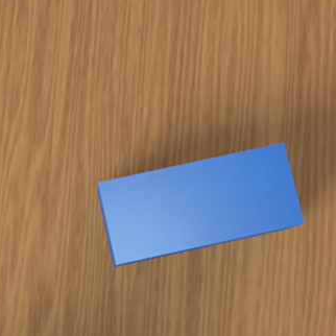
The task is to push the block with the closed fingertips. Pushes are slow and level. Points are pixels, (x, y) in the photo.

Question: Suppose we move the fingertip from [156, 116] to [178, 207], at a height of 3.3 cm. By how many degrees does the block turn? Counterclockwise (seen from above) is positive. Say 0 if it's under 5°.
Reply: 30
